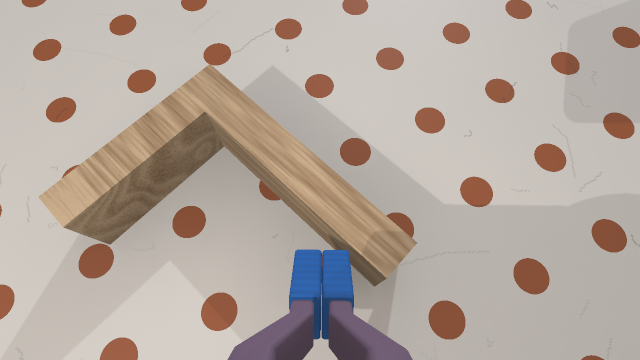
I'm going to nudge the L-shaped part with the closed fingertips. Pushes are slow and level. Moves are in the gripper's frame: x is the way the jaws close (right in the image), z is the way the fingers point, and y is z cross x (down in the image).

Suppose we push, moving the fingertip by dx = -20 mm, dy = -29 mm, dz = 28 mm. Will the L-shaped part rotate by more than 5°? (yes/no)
yes

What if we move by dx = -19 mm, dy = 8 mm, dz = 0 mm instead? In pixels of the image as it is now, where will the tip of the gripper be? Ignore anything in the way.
(263, 290)

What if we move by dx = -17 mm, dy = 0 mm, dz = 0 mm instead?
(269, 268)

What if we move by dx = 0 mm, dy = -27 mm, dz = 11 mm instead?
(323, 177)

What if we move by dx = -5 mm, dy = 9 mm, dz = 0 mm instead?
(305, 291)

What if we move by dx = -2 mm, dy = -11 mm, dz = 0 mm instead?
(317, 239)
